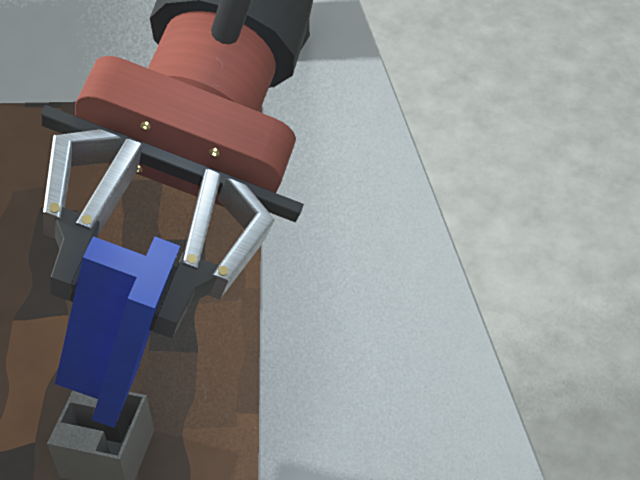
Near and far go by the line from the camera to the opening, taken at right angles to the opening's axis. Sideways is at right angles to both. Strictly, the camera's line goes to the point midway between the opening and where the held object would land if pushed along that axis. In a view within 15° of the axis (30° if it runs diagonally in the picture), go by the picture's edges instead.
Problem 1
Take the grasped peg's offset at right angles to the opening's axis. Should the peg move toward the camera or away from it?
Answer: toward
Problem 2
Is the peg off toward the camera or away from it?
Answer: away
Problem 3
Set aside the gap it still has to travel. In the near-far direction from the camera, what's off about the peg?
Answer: It's too far from the camera.
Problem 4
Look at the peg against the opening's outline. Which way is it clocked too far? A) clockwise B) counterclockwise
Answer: B
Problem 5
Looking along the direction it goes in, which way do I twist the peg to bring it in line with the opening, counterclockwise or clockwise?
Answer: Twist it 2° clockwise.
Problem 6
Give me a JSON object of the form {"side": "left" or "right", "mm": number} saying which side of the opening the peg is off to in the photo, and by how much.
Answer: {"side": "right", "mm": 2.3}
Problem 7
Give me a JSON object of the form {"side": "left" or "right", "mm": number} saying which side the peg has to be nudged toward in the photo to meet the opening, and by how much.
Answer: {"side": "left", "mm": 2.3}
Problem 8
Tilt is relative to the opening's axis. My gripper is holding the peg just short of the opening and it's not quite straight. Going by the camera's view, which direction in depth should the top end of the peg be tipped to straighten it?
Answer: Away from the camera
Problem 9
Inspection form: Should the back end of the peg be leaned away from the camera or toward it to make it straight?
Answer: The back end should be leaned 10° away from the camera.
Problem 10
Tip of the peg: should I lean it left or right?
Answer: Right.
